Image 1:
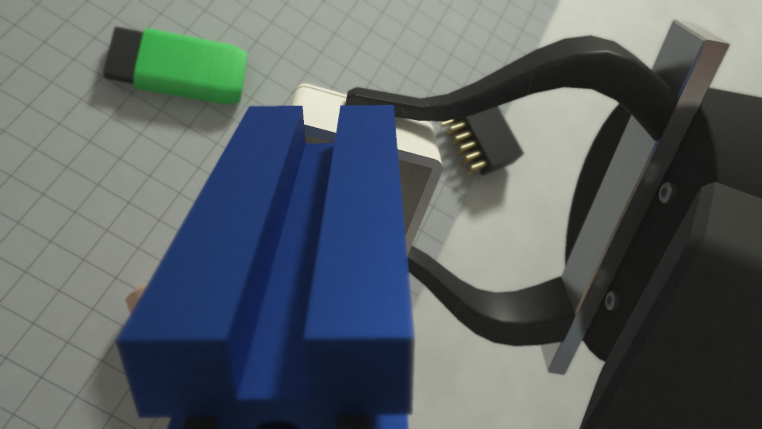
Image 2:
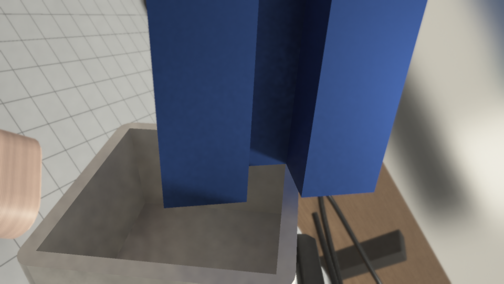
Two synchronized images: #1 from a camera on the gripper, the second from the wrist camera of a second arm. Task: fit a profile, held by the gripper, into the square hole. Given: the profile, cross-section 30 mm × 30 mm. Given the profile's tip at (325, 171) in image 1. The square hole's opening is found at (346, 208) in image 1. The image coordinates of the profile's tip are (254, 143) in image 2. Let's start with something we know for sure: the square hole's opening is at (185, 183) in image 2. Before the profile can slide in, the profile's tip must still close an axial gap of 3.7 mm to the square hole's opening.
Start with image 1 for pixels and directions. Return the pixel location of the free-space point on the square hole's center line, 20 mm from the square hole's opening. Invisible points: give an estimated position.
(344, 260)
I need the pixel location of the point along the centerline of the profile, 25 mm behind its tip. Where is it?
(315, 229)
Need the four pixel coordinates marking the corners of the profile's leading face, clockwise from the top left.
(249, 106), (393, 104), (392, 228), (264, 230)
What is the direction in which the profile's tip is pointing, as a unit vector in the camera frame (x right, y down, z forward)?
[-0.01, -0.49, 0.87]
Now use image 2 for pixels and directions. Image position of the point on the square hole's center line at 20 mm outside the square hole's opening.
(170, 67)
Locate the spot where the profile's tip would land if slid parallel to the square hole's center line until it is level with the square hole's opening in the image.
(254, 160)
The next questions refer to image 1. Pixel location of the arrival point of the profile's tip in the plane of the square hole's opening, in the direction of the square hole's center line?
(326, 163)
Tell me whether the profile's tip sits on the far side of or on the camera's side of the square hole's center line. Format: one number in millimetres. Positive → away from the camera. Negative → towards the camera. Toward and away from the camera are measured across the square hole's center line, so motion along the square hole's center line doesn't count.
-11.8
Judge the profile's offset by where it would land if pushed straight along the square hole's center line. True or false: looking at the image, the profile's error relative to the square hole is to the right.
False
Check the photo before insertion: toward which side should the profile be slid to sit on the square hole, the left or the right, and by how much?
The right, 5.5 mm
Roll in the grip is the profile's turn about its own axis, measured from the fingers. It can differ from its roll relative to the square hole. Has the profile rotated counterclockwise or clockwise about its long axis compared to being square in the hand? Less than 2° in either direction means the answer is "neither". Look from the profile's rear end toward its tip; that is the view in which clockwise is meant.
neither
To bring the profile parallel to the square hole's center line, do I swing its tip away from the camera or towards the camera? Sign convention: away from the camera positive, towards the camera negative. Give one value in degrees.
-4
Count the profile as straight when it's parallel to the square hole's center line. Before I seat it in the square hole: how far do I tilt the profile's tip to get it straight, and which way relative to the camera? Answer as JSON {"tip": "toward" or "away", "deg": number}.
{"tip": "toward", "deg": 4}
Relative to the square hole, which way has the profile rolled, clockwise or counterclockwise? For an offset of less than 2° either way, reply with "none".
Counterclockwise
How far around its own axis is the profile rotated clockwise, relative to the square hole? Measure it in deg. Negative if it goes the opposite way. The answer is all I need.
-17
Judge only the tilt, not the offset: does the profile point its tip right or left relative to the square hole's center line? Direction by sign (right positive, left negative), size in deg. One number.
+1
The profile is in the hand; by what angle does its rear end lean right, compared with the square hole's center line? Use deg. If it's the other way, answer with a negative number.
-1
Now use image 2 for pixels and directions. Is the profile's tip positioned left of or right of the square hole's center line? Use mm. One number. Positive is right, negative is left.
+12.0
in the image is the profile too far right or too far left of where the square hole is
too far right
